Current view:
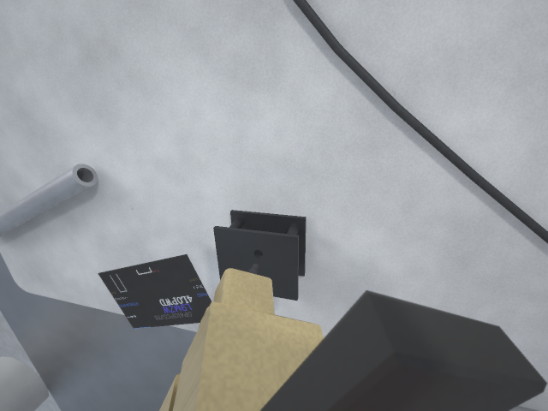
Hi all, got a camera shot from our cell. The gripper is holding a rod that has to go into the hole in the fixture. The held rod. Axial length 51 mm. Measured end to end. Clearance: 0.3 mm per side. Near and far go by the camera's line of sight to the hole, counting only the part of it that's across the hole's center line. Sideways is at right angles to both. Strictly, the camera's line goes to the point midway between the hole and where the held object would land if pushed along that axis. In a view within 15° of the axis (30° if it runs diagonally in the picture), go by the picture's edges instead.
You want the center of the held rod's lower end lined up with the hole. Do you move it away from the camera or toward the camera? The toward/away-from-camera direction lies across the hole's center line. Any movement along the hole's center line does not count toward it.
away
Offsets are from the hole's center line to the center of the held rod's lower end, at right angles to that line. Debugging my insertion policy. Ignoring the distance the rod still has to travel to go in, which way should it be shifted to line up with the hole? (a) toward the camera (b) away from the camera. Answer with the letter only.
b
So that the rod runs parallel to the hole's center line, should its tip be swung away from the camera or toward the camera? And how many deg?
Hard to tell from this view: probably between 21° toward and 12° away. I'd look again from closer, or from another side.
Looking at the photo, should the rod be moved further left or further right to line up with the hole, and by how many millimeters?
Further left, 2.2 mm
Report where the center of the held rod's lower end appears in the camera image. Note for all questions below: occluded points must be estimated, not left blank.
[256, 267]
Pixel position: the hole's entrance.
[258, 253]
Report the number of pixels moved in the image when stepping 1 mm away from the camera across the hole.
1.7
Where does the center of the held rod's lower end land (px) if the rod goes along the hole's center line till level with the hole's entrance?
[267, 248]
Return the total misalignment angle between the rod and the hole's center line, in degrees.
3°
